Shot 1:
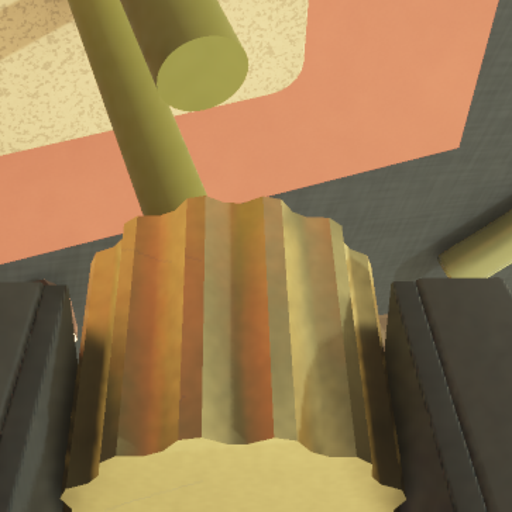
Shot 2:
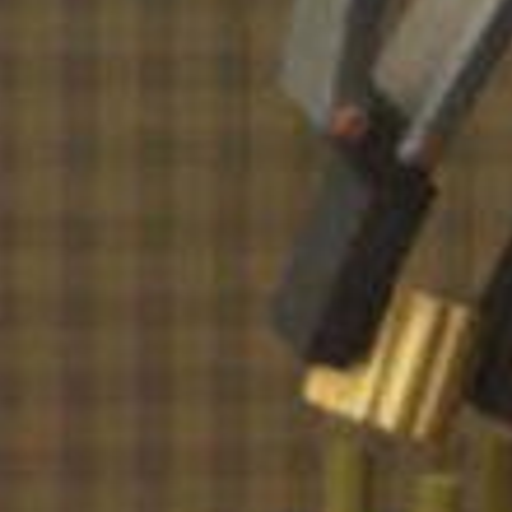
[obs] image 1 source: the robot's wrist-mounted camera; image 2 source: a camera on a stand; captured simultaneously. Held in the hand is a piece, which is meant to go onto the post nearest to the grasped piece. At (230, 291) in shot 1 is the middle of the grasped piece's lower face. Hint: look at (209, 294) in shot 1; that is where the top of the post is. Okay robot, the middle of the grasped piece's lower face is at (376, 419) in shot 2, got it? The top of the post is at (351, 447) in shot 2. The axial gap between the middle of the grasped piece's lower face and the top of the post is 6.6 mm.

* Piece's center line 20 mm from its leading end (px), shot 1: (232, 485)
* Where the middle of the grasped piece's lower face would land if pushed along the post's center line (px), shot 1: (210, 241)
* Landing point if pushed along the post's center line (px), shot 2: (375, 456)
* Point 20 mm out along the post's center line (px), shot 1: (272, 456)
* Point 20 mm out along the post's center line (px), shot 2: (354, 336)
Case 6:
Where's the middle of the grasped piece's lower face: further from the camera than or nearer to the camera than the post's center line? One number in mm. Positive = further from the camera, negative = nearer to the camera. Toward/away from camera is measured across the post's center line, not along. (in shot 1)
-9
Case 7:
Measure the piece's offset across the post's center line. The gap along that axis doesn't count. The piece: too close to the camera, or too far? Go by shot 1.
Too close
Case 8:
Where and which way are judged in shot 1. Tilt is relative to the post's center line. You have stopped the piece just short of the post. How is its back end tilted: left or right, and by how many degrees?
Left, 17°
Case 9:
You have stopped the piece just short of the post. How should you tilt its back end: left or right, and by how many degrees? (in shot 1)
Right, 17°
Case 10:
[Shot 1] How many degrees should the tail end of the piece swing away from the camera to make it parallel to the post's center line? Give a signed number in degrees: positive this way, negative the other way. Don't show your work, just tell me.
+6
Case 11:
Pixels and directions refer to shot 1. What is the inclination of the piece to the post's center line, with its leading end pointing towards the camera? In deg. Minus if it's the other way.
-6
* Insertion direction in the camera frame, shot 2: [-0.01, 0.97, 0.24]
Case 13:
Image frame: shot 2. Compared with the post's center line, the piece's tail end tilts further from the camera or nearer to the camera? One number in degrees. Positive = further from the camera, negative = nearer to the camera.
+7
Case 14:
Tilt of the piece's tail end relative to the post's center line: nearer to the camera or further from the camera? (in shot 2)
Further
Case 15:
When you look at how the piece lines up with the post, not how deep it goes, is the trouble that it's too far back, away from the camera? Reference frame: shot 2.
No
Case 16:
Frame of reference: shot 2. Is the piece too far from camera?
No
